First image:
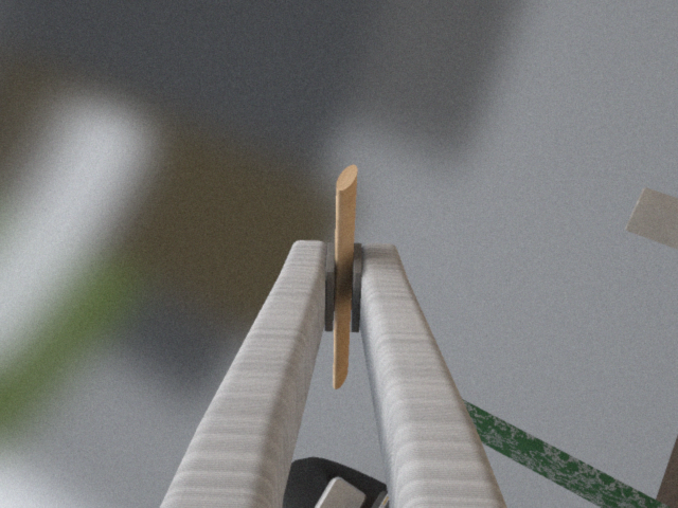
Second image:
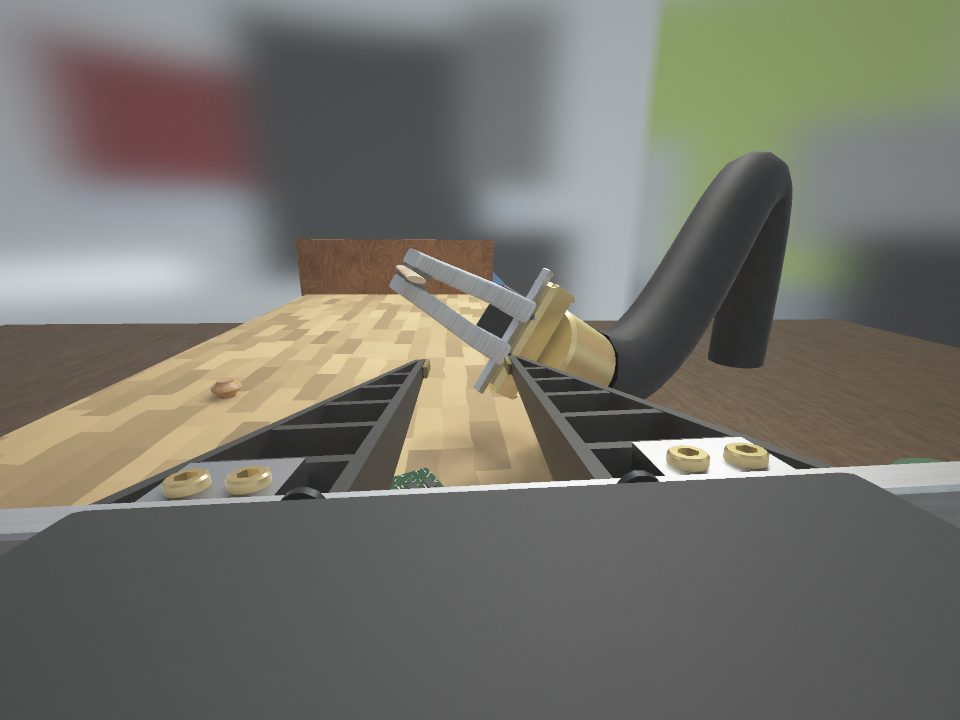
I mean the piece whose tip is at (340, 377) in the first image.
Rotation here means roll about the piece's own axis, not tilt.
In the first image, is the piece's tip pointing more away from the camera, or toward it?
away
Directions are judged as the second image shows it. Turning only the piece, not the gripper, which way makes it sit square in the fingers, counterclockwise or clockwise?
clockwise
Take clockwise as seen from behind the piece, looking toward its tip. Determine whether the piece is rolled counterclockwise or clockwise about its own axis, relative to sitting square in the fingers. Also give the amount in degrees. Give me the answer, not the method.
19 degrees clockwise
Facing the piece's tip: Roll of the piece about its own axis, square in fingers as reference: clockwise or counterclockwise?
counterclockwise
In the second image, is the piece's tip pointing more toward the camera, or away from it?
toward
